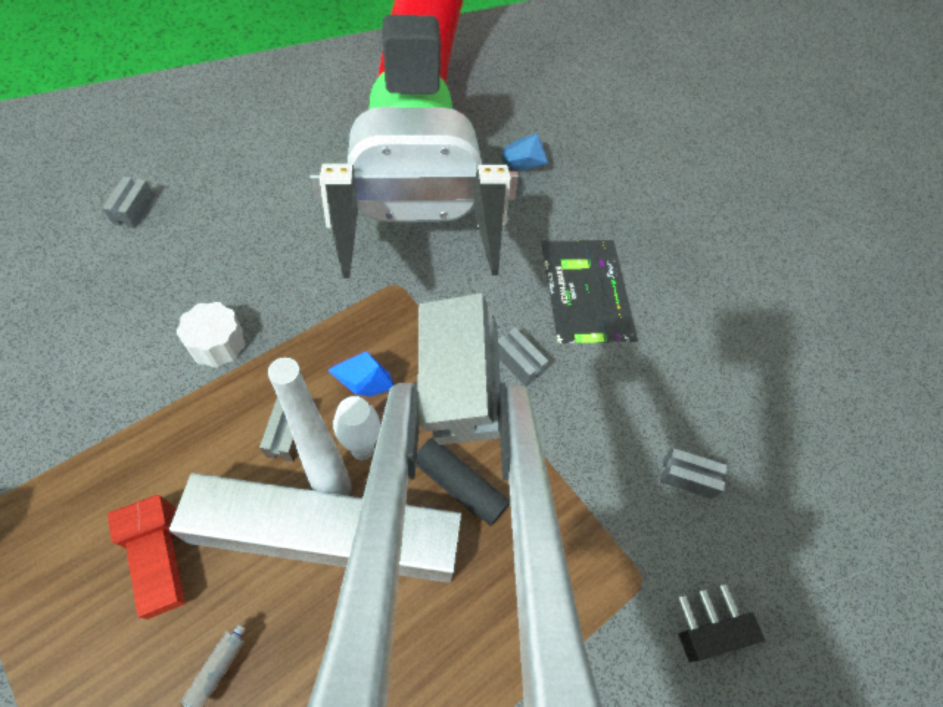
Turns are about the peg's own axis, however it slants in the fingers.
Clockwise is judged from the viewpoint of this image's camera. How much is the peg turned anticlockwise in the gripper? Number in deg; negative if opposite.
17
